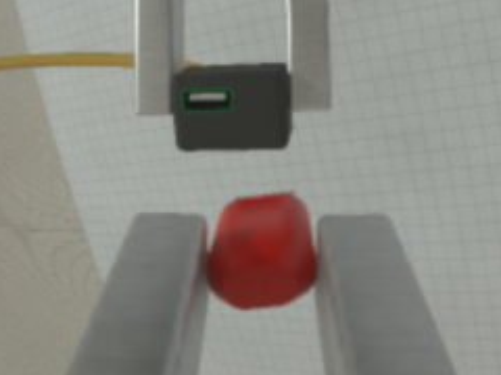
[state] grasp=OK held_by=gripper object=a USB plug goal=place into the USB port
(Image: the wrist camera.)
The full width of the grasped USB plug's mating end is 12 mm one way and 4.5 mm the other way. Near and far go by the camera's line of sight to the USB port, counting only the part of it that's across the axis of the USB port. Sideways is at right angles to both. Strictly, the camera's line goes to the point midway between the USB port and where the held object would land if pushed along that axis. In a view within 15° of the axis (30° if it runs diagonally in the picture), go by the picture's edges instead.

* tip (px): (265, 204)
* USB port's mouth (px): (206, 100)
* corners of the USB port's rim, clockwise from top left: (182, 91), (229, 90), (231, 109), (184, 110)
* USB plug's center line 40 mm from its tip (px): (260, 283)
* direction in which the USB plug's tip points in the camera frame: [-0.01, -0.17, 0.99]
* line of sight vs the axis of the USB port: 18 degrees
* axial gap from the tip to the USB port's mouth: 0.0482 m
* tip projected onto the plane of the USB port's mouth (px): (287, 136)
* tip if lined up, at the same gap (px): (158, 156)

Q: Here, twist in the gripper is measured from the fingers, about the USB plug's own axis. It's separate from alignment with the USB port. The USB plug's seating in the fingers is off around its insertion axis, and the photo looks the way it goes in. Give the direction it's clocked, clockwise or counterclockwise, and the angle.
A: counterclockwise, 8°

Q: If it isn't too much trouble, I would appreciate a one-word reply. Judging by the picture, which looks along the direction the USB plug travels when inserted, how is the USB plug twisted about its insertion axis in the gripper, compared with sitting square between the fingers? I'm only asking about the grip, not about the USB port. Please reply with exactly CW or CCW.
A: CCW

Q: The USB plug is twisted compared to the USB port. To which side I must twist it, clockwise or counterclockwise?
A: Clockwise

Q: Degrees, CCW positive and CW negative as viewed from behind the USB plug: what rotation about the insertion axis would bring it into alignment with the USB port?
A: -4°

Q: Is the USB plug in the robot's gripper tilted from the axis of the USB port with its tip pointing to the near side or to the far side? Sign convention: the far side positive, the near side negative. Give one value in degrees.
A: 8

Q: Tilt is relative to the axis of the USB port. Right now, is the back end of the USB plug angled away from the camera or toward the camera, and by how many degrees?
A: Toward the camera, 8 degrees

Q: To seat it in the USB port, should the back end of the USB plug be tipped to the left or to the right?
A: left

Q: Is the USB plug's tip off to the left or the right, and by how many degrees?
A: The left, 2°

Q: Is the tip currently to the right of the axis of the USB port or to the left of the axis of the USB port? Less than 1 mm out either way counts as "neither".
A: right

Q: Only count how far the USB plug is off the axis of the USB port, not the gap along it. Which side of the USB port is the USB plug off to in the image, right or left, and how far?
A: Right, 23.2 mm
